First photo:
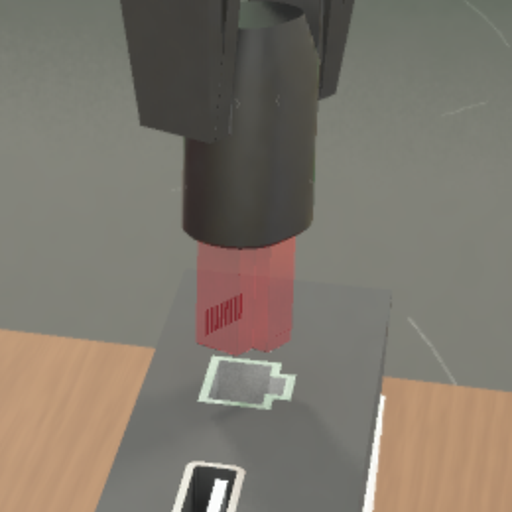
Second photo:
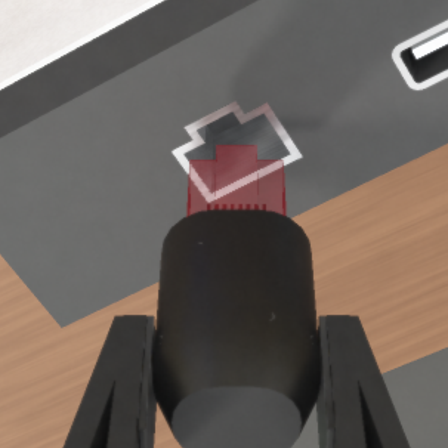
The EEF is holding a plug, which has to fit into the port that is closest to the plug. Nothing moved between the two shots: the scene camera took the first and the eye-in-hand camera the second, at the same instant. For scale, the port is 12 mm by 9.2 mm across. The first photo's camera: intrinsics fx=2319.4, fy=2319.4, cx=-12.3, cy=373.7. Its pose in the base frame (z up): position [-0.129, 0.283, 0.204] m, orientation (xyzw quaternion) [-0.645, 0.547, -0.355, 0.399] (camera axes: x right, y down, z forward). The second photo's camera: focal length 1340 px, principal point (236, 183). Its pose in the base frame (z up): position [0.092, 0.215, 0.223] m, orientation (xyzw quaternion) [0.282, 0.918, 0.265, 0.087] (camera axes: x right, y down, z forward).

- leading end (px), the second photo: (236, 180)

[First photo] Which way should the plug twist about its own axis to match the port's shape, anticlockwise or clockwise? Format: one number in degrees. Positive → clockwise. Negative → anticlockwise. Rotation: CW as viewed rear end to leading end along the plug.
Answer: -31
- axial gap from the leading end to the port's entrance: 6.5 mm
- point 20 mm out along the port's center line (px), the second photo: (235, 242)
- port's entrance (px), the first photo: (240, 382)
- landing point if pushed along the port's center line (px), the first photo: (240, 382)
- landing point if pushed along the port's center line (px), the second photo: (237, 153)

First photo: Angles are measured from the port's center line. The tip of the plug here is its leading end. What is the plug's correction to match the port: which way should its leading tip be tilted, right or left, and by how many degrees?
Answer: Left, 2 degrees

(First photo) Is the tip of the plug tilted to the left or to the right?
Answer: The tip is tilted to the right.
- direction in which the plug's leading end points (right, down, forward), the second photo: [0.00, -0.57, 0.82]
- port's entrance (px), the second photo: (237, 153)
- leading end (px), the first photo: (244, 336)
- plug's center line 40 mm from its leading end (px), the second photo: (236, 407)
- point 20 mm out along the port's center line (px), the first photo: (251, 238)

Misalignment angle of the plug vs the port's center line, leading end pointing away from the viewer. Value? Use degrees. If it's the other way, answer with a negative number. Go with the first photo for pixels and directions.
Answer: -1

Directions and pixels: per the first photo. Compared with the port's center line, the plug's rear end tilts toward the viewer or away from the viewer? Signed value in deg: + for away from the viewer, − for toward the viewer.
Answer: 1
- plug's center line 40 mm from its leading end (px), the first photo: (253, 33)

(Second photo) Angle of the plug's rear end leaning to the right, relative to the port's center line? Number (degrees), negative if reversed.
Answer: 1

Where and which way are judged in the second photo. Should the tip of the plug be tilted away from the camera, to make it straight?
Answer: Yes
